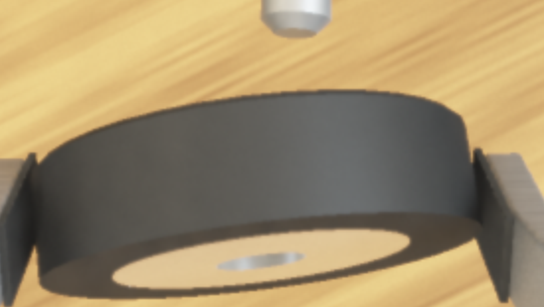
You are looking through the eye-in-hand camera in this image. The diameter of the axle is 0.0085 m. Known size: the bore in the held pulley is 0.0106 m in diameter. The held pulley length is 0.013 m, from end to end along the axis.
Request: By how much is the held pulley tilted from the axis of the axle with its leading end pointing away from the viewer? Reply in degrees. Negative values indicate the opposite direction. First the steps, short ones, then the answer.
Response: If it were straight, the held pulley would be seen about 81° from end-on
It's seen about 76° from end-on
Its tail end leans 81 - 76 = 5° toward the viewer, so its leading end points away from the viewer
Answer: 5

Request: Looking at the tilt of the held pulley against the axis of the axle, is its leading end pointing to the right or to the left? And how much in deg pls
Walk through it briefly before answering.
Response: Leading end at (247, 153)
10 mm back along its center line: (258, 235)
If it were straight, that would be at (244, 237)
The difference has a component of 13.5 px to the right
At about 8.48 px/mm, that's 13.5 / 8.48 = 1.6 mm
Its tail end leans asin(1.6 / 10) = 9° that way, so its leading end points to the left
Answer: left, 9 degrees

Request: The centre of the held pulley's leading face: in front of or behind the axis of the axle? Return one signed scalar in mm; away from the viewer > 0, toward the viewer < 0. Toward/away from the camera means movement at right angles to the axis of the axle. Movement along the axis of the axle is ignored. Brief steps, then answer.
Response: Leading end at (247, 153), axle at (295, 33)
Gap along the axis ≈ 14.4 mm
Pushed straight on, it lands at (252, 36)
Its miss has a component of 4.0 px away from the viewer
Scale that way ≈ 2.02 px/mm
Offset = 4.0 / 2.02 = 2.0 mm
Answer: 2.0

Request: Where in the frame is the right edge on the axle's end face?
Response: (316, 34)

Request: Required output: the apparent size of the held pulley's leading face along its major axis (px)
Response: 437 px

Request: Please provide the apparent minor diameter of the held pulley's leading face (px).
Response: 103 px

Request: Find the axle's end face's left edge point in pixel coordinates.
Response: (273, 32)

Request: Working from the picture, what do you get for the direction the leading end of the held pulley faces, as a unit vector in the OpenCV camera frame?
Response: [-0.12, -0.96, 0.24]
